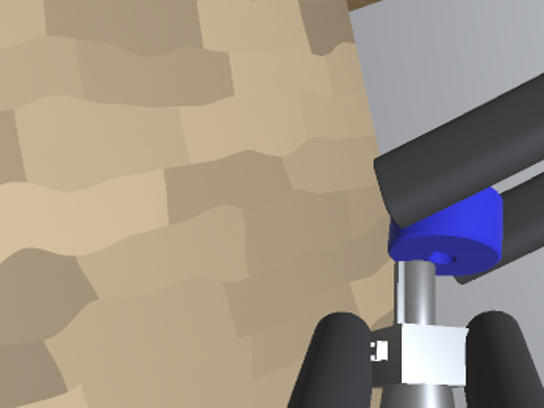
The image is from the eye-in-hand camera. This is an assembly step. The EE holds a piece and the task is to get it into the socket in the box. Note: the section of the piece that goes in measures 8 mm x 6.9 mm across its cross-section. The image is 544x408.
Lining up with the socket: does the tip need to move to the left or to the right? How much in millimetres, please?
right, 6 mm
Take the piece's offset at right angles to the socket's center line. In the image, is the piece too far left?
Yes
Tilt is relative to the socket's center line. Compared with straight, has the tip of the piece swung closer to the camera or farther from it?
closer
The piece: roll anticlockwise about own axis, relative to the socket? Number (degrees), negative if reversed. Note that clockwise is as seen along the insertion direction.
+37
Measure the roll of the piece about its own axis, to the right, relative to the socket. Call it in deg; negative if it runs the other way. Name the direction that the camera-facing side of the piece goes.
-37
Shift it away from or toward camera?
Away
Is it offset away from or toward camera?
Toward
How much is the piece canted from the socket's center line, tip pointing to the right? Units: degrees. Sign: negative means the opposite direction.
-4
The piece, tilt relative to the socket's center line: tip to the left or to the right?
left
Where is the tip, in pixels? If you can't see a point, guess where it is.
(417, 264)
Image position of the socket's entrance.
(442, 258)
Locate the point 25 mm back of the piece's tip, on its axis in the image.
(417, 391)
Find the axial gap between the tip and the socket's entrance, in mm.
20 mm
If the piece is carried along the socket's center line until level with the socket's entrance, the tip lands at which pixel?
(423, 175)
